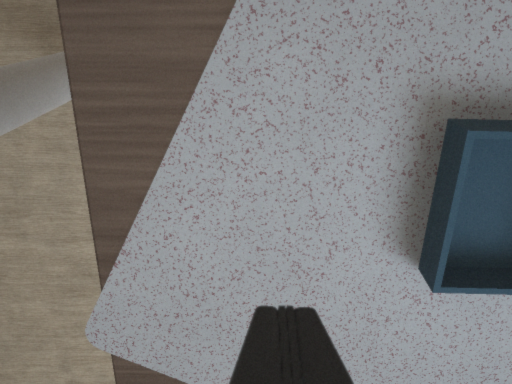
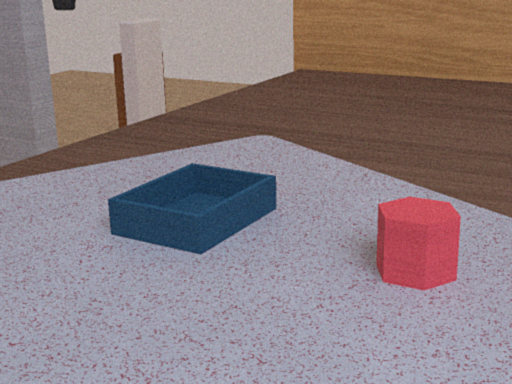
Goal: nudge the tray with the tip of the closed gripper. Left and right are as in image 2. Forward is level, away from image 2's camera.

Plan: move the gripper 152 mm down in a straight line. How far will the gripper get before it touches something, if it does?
About 141 mm
